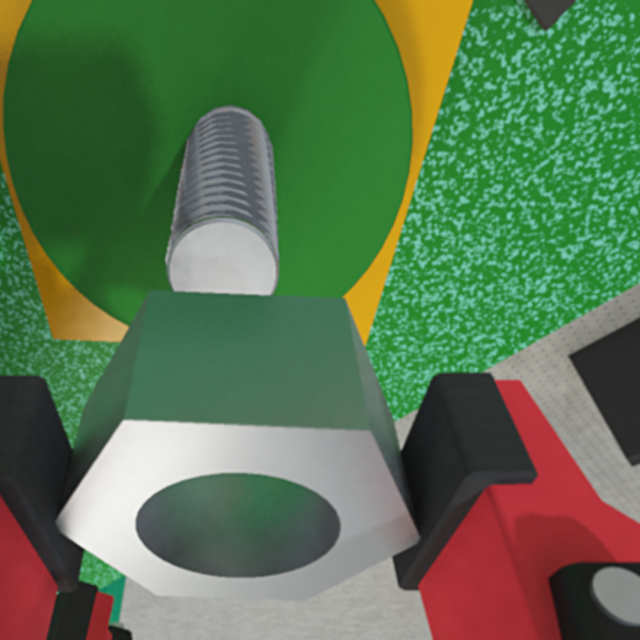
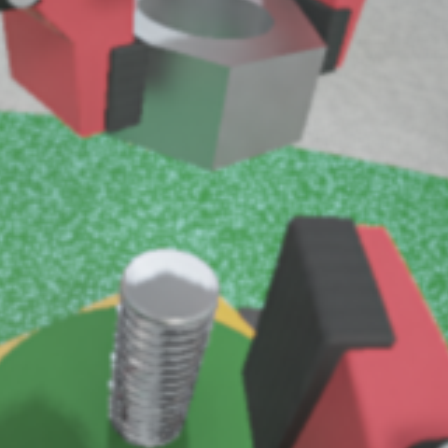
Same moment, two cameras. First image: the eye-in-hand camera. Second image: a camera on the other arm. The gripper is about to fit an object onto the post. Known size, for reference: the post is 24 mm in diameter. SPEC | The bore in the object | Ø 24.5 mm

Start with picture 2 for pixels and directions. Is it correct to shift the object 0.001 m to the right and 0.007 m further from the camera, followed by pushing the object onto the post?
Not yet. That move goes the wrong way. Shift the object 0.001 m to the right and 0.007 m nearer to the camera. Then push it straight on.
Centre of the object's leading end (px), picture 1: (239, 410)
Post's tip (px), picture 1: (222, 275)
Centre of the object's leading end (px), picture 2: (192, 104)
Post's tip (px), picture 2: (171, 283)
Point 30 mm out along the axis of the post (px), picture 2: (188, 180)
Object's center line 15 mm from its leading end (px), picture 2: (202, 36)
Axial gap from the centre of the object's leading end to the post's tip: 0.044 m
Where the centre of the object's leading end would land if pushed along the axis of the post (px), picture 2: (168, 261)
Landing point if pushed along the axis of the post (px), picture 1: (241, 248)
